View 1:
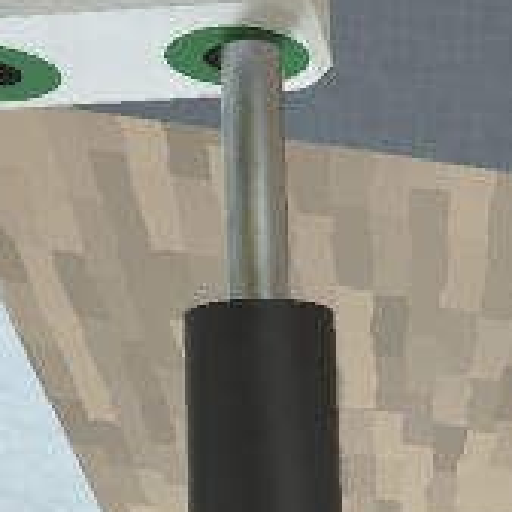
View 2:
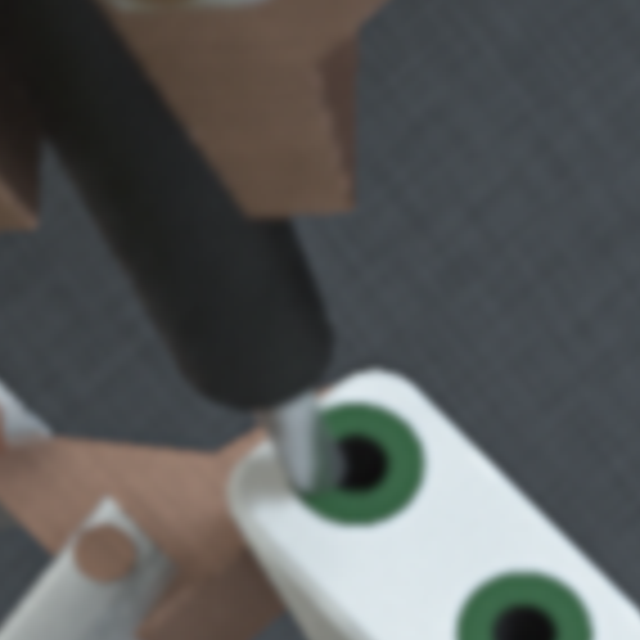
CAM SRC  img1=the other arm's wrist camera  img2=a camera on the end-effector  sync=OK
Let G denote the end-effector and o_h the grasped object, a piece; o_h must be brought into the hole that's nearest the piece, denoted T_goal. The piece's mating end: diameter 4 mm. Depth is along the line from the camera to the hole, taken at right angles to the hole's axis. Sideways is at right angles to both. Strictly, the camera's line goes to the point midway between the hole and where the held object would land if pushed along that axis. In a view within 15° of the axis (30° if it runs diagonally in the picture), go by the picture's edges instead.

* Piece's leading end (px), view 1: (250, 43)
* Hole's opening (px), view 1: (237, 57)
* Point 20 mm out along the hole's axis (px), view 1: (247, 351)
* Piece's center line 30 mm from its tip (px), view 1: (265, 502)
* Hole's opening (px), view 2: (356, 464)
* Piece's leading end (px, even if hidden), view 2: (316, 470)
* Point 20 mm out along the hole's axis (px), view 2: (292, 315)
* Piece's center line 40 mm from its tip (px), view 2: (143, 111)
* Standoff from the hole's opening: 0 mm
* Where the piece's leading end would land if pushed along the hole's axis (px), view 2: (316, 471)
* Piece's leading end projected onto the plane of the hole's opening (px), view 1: (250, 41)
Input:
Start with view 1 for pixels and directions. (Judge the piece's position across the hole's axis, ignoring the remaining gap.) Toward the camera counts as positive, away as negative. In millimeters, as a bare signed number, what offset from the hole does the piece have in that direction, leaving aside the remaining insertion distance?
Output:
3
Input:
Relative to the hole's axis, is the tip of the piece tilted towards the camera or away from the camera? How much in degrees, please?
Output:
0°
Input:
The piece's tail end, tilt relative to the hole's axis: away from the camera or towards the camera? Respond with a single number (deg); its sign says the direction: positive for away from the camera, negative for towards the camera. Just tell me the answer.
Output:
0
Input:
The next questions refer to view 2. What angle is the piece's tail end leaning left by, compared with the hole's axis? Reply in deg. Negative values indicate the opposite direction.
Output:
0
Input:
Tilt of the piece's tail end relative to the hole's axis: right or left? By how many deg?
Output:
0°
